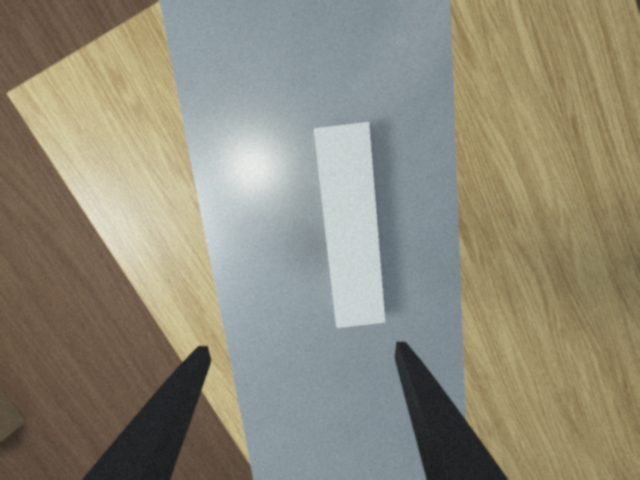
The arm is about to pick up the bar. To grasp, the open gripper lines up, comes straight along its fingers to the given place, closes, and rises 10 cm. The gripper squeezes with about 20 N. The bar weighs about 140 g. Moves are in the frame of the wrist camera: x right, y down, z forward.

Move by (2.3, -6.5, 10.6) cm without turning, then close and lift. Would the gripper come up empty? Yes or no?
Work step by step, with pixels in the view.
Open fingertips: (282, 229) and (391, 227)
Their height above the table: 2.3 cm
Way in: clear.
Between the pads: nothing. They close 0.2 cm short of it.
Answer: Yes
